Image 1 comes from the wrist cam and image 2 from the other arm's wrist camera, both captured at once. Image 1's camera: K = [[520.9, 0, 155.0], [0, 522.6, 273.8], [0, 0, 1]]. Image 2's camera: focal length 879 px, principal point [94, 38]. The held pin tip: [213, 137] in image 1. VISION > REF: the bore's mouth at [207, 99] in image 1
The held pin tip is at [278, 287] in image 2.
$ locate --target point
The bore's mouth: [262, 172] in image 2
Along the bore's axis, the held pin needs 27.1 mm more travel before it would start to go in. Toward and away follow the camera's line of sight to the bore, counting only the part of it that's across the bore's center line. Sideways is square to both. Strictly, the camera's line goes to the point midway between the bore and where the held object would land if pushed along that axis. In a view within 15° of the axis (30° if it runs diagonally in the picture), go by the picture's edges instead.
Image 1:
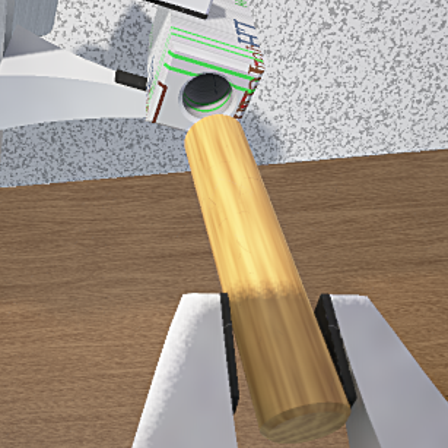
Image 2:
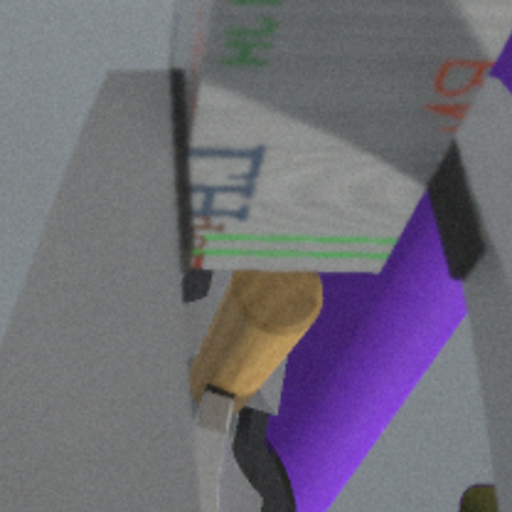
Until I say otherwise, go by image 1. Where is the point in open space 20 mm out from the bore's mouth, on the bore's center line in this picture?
[212, 143]
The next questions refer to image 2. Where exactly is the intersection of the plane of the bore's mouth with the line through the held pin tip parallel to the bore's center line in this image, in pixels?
[313, 191]
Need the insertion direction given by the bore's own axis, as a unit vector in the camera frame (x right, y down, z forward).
[0.01, -0.65, -0.76]
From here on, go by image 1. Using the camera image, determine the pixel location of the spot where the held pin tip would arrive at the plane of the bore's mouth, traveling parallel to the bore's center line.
[206, 76]
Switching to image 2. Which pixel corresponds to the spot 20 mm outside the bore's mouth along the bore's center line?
[242, 247]
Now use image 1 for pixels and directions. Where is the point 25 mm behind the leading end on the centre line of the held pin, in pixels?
[238, 215]
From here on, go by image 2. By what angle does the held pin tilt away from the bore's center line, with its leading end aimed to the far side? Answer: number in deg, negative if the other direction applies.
-8
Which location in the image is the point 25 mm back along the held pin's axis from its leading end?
[252, 330]
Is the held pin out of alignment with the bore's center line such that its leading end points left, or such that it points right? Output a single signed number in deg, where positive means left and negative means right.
-3
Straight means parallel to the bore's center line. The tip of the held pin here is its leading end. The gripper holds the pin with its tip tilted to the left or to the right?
The tip is tilted to the right.
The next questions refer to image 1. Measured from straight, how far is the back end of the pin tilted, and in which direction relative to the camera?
4°, away from the camera
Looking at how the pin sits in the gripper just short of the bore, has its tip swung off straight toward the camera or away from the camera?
Its tip has swung 4° toward the camera.
